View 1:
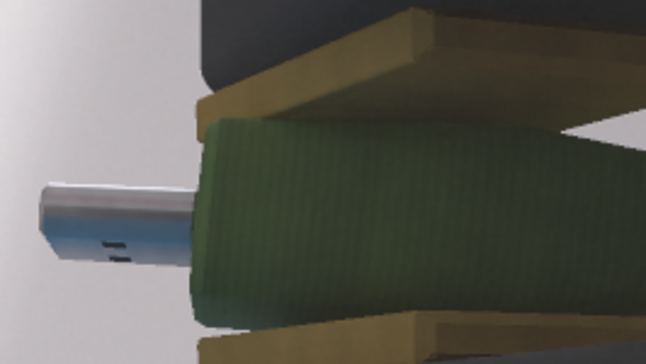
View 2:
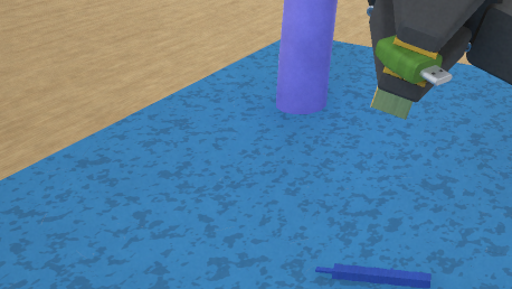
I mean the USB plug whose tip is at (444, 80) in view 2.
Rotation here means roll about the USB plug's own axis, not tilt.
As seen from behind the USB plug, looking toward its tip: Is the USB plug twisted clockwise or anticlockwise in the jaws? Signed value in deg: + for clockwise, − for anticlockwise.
3.0
